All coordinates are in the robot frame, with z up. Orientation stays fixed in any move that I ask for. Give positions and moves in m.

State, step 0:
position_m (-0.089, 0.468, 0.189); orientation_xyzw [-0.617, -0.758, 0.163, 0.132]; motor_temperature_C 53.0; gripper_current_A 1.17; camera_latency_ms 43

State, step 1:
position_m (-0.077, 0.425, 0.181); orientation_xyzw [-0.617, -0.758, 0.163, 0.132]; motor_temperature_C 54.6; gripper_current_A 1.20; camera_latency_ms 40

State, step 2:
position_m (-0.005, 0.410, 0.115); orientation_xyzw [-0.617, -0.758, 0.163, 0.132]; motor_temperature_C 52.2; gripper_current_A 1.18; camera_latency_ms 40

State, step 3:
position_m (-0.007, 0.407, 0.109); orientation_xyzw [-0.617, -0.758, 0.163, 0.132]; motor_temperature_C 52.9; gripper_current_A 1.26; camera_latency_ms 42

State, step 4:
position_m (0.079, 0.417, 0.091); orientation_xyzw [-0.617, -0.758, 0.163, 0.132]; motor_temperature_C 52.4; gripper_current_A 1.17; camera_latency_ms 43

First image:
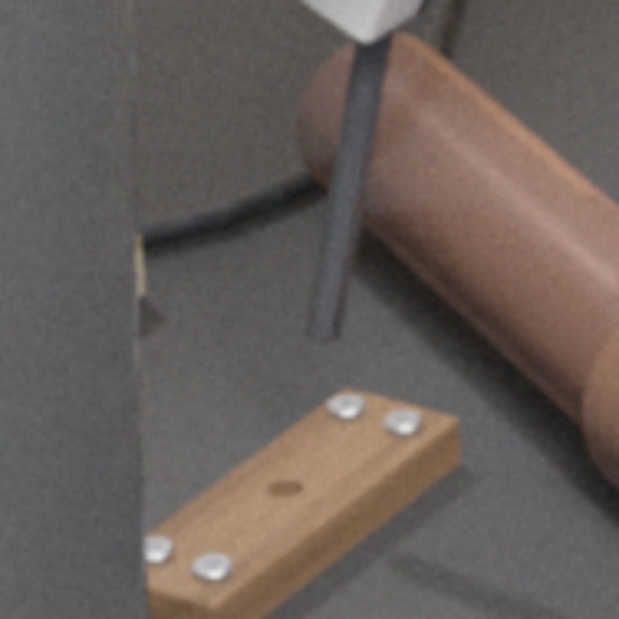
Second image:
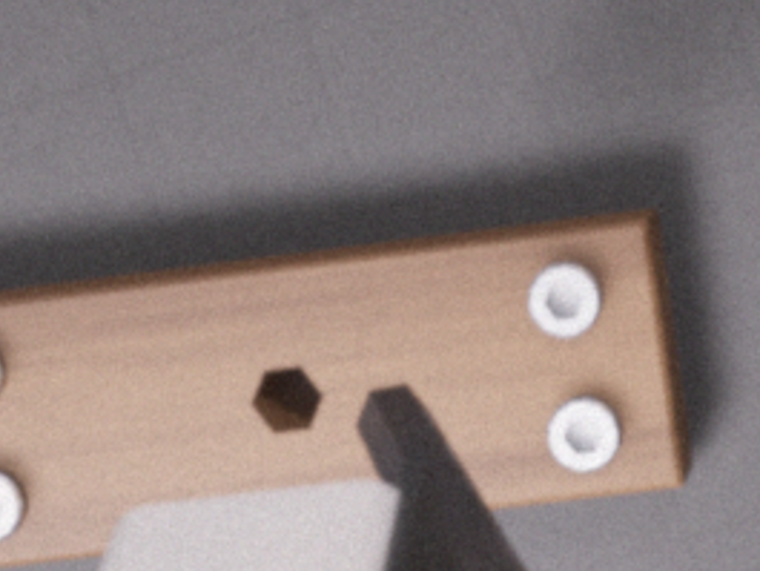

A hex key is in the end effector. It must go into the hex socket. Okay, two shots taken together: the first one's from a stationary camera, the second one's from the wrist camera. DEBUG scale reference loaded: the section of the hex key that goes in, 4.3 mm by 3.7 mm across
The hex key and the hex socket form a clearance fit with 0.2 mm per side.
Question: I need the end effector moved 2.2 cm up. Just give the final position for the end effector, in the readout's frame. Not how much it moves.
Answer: (0.079, 0.417, 0.113)
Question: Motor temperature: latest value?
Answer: 52.4 C
